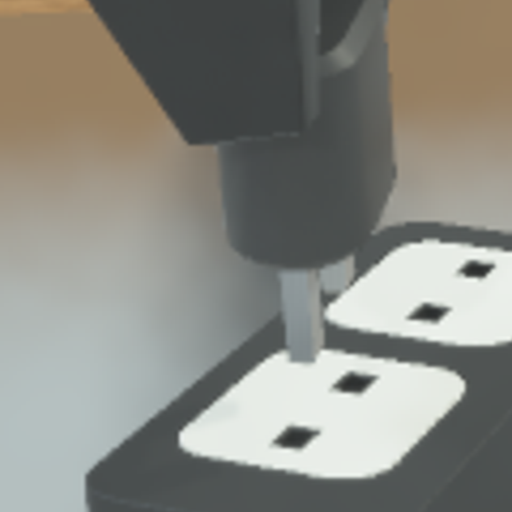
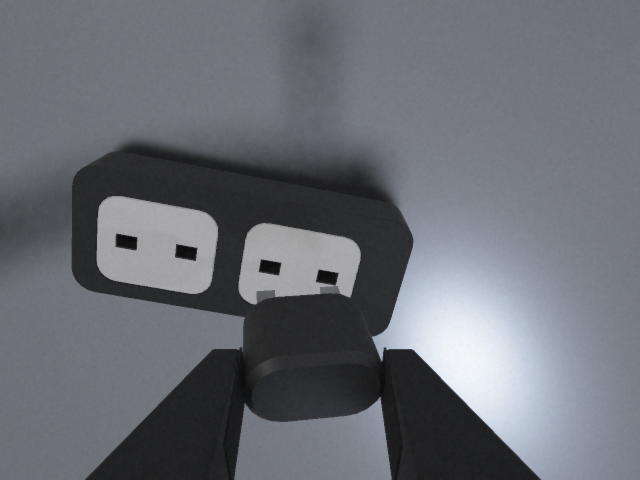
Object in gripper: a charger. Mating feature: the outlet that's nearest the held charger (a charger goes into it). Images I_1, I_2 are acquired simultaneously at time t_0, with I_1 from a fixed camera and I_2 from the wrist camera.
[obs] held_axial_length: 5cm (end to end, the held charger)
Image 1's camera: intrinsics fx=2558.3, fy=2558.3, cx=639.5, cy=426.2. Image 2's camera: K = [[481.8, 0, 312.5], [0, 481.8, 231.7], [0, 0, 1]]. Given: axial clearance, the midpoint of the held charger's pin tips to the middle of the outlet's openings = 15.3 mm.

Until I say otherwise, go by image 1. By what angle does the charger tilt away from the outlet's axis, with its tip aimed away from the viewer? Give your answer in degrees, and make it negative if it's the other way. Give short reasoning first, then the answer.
Tip at (323, 318)
30 mm back along its center line: (307, 140)
If it were straight, that would be at (318, 131)
The difference has a component of 7.8 px toward the viewer
At about 2.15 px/mm, that's 7.8 / 2.15 = 3.6 mm
Its back end leans asin(3.6 / 30) = 7° that way, so its tip points away from the viewer
So: 7
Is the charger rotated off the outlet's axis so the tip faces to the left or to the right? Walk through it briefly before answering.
Tip at (323, 318)
30 mm back along its center line: (307, 140)
If it were straight, that would be at (318, 131)
The difference has a component of 11.5 px to the left
At about 6.83 px/mm, that's 11.5 / 6.83 = 1.7 mm
Its back end leans asin(1.7 / 30) = 3° that way, so its tip points to the right
So: Right
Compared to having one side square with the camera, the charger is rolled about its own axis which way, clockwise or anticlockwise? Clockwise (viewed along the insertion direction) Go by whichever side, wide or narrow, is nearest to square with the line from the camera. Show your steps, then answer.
Across its tip, its midline runs from (310, 317) to (336, 319)
Square to the camera, that would run from (310, 319) to (336, 317)
So it's rolled about 15° clockwise
So: Clockwise
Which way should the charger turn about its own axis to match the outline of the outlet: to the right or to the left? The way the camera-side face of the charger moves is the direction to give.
Left
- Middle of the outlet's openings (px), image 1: (325, 409)
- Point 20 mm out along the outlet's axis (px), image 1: (322, 289)
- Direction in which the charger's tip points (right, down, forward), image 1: [0.01, 0.85, 0.53]
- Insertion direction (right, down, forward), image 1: [-0.03, 0.91, 0.42]
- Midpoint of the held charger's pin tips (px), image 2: (297, 292)
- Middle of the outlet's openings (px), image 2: (298, 272)
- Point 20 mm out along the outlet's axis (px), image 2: (297, 299)
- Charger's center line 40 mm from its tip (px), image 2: (312, 368)
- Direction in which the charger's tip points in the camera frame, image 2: [-0.13, -0.40, 0.91]
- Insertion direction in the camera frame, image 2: [0.00, -0.38, 0.92]
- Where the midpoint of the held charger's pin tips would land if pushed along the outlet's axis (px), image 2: (298, 272)
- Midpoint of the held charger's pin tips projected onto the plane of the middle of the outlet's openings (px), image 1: (325, 409)
